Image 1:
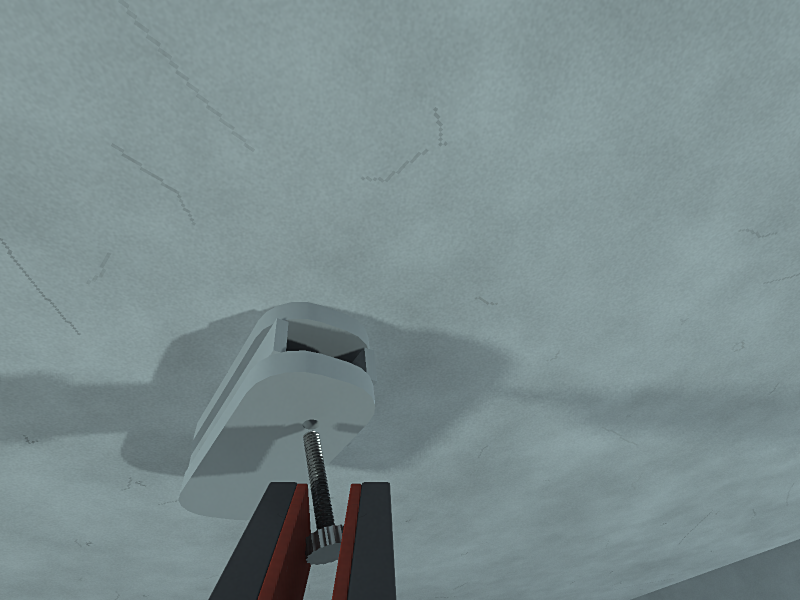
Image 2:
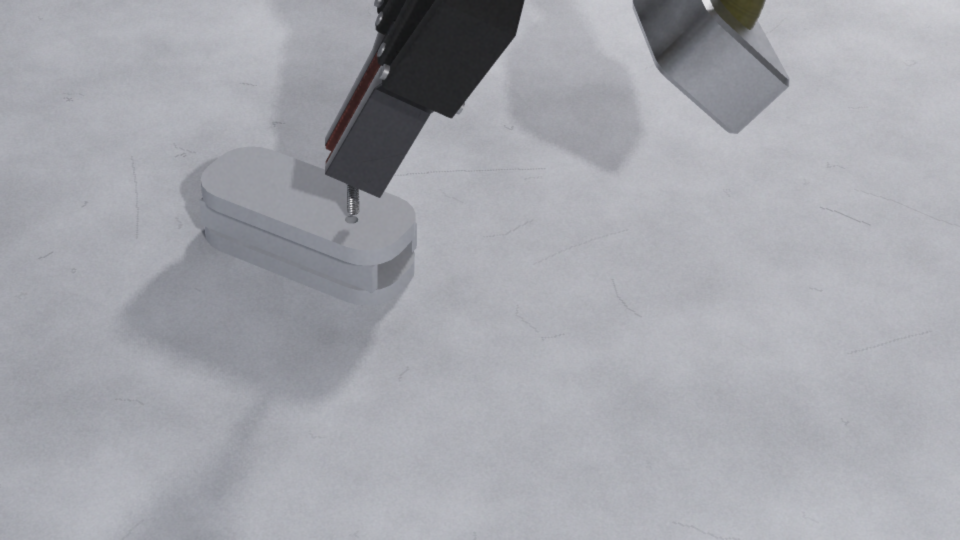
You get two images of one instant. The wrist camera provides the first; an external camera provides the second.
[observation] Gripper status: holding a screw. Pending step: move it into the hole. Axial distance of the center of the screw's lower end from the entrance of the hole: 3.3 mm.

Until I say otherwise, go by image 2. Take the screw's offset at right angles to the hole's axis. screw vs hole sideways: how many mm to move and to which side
0.6 mm, left
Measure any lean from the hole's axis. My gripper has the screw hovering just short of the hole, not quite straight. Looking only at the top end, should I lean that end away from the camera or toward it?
Away from the camera.
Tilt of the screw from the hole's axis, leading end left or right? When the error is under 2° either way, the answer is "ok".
ok
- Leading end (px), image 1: [310, 435]
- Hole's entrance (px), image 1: [311, 424]
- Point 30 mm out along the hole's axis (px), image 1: [308, 555]
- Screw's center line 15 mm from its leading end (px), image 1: [320, 494]
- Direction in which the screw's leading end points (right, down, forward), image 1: [-0.29, -0.64, 0.71]
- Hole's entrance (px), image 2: [351, 219]
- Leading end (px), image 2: [353, 211]
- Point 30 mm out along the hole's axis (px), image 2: [350, 143]
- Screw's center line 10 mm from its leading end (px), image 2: [352, 189]
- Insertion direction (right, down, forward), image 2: [-0.04, 0.78, 0.63]
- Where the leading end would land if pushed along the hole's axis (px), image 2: [353, 219]
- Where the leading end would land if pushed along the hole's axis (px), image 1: [311, 423]
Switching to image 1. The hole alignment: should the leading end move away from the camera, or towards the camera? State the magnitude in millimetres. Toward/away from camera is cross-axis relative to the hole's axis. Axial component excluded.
0.6 mm away
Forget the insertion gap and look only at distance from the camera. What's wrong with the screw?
Too close to the camera.
